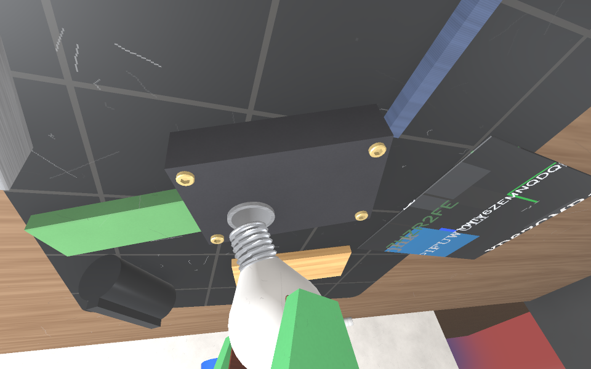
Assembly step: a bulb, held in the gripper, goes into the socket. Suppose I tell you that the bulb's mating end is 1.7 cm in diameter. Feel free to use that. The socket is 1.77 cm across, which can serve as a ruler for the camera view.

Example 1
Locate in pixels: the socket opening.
[251, 219]
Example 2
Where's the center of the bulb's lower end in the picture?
[247, 230]
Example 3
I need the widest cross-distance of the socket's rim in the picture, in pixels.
40 px
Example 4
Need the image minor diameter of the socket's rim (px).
22 px
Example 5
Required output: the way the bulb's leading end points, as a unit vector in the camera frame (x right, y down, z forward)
[-0.37, -0.82, 0.43]
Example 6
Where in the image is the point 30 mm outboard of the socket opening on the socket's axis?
[256, 284]
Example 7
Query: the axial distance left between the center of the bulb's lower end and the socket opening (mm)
6.5 mm
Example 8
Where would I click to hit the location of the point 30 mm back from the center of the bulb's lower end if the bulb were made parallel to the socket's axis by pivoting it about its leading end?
[252, 300]
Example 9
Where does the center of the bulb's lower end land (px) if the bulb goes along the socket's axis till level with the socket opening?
[246, 217]
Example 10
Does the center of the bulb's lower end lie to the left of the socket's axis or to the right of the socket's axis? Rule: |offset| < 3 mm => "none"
none
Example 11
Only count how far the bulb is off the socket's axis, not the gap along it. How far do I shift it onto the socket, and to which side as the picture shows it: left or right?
2.0 mm to the right
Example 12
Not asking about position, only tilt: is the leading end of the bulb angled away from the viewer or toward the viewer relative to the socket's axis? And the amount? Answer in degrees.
Toward, 9 degrees
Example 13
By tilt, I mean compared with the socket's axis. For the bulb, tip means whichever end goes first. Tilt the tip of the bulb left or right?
Right
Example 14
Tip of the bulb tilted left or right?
Left
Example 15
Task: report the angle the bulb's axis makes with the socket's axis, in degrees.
16 degrees
